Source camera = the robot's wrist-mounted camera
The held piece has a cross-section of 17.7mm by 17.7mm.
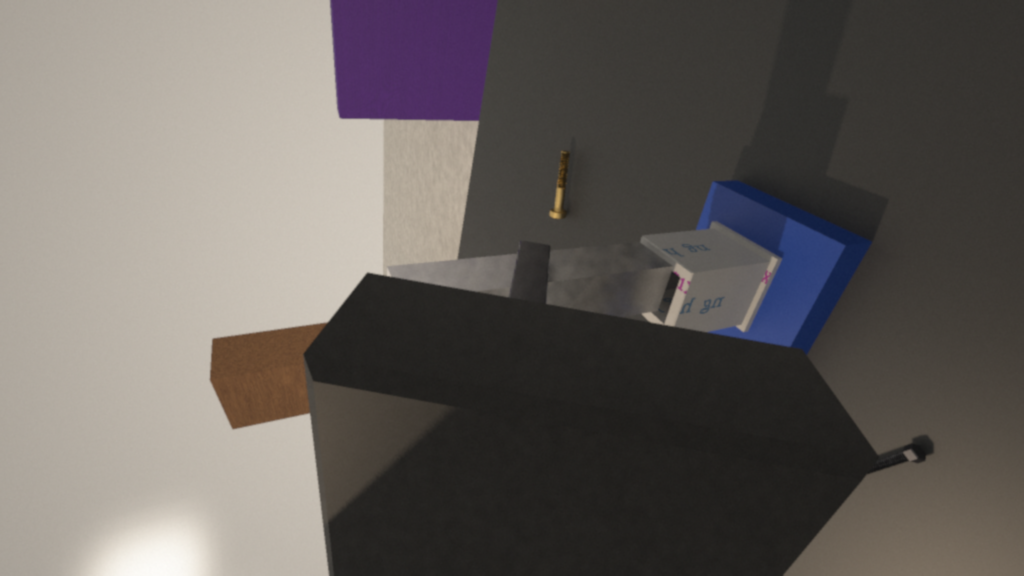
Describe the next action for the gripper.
Shift the held piece 4.0 mm toward the bottom of the picture. Then slide it straight in.
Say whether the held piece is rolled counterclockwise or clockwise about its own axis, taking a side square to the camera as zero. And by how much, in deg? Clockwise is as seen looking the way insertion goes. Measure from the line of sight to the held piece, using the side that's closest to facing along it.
35° clockwise
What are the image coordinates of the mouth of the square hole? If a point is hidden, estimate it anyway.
[654, 286]
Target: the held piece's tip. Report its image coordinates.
[648, 276]
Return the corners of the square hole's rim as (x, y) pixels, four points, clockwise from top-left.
[645, 250], [680, 277], [664, 324], [632, 295]
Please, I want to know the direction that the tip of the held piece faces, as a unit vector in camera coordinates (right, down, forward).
[0.91, -0.12, 0.41]
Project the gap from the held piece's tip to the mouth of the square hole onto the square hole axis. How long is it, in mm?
1.5 mm
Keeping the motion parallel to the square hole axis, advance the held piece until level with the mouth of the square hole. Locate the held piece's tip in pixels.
[651, 275]
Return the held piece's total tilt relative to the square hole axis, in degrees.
2
